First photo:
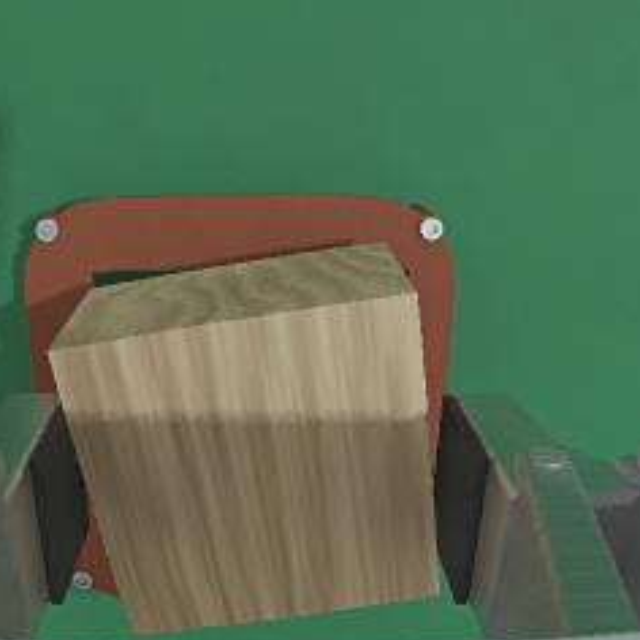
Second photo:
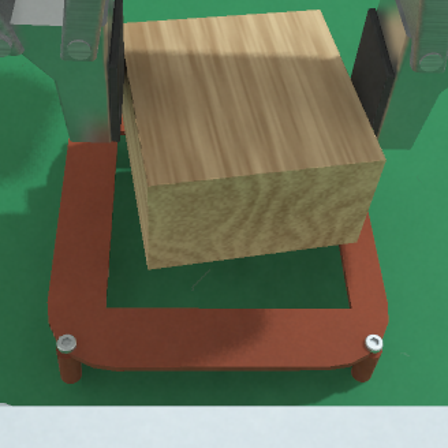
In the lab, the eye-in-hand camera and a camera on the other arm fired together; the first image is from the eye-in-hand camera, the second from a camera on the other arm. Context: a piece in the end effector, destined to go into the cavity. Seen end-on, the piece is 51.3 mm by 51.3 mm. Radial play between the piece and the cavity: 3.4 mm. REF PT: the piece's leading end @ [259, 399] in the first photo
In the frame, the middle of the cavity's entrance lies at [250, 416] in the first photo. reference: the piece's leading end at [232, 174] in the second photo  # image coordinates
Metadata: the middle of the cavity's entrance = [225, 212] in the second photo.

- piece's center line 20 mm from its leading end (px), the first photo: [259, 450]
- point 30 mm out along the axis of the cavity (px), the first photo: [249, 490]
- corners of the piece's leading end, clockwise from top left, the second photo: [121, 112], [301, 96], [356, 242], [147, 270]
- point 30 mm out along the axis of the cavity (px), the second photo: [235, 130]
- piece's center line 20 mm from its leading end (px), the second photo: [239, 120]
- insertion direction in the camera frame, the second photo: [-0.08, 0.67, 0.74]
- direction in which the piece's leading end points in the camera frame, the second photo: [-0.08, 0.64, 0.76]
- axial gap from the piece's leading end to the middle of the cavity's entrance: 8 mm
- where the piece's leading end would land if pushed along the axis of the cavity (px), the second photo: [230, 193]
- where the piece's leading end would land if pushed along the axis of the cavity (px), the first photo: [259, 384]
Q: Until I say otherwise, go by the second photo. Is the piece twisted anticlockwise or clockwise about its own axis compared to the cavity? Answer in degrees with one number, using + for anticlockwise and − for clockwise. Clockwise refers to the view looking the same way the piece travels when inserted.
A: 9
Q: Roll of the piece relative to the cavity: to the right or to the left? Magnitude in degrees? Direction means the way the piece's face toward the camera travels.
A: 9 degrees right
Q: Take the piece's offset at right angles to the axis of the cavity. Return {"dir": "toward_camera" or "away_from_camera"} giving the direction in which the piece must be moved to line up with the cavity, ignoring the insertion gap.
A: {"dir": "toward_camera"}
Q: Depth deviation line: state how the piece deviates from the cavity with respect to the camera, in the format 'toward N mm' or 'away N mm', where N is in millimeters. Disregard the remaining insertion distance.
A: away 7 mm
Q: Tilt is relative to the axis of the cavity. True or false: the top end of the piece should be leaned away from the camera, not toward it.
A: True
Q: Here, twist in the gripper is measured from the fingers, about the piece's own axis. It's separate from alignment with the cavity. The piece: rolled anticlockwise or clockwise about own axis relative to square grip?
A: anticlockwise
